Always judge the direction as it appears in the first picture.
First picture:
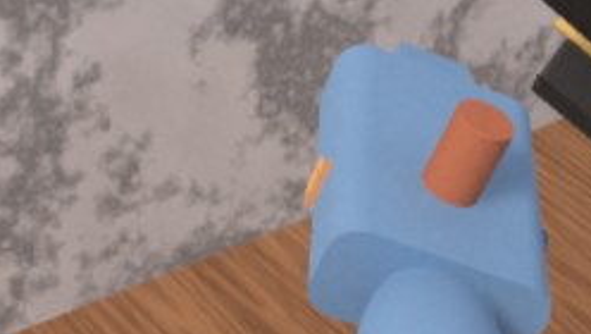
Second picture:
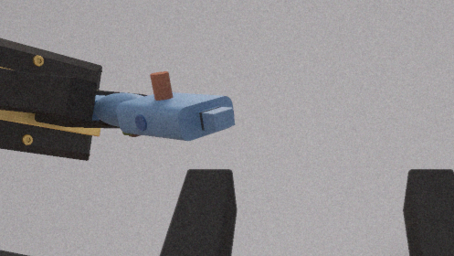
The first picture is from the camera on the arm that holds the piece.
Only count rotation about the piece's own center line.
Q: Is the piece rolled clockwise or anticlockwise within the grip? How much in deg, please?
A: 23° clockwise

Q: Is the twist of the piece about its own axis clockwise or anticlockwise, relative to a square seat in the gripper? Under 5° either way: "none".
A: clockwise

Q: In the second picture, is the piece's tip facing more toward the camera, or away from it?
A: toward
